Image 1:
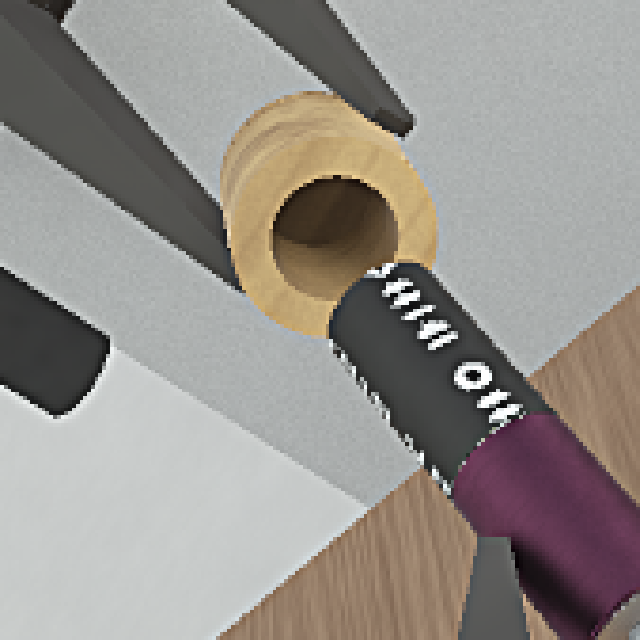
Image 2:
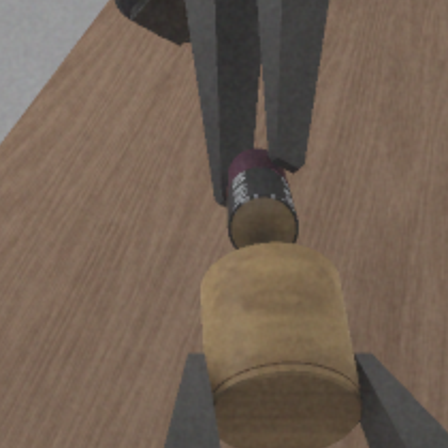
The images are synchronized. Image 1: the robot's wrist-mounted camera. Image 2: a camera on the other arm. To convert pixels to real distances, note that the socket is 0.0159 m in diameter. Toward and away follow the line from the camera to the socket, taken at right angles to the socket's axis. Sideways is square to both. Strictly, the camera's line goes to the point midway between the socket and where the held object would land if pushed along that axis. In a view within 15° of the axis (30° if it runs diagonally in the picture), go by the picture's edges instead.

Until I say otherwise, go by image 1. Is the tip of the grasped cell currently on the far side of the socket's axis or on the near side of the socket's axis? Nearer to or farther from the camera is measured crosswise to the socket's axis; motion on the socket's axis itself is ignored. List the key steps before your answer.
Image 1: tip at [380, 310], socket at [334, 238]
Image 2: tip at [263, 228], socket at [269, 288]
Let g be the gap along the axis, d the offset away from image 1's camera, and s the offset to the right in image 1
s ≈ 1.7 mm
In image 1 it looks 9.4 mm out along the axis: 0.3 g + 0.95 d - 0.01 s = 9.4
In image 2 it looks 12.1 mm out along the axis: 0.78 g - 0.57 d - 0.26 s = 12.1
Solving: g = 19.0 mm, d = 3.9 mm
Answer: Far side
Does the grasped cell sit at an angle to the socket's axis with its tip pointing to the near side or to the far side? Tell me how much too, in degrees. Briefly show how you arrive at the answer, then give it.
If it were straight, the grasped cell would be seen about 20° from end-on
It's seen about 51° from end-on
Its tail end leans 51 - 20 = 31° to the far side, so its tip points to the near side
Answer: Near side, 31 deg
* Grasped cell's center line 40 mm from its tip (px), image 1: [585, 555]
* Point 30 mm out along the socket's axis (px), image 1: [367, 317]
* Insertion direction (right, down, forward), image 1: [-0.11, -0.29, 0.95]
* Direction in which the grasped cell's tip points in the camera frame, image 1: [-0.48, -0.58, 0.66]
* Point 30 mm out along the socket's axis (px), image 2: [256, 175]
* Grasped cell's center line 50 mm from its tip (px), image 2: [256, 176]
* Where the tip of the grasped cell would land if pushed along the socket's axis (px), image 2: [272, 302]
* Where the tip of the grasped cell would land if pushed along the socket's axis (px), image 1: [359, 261]
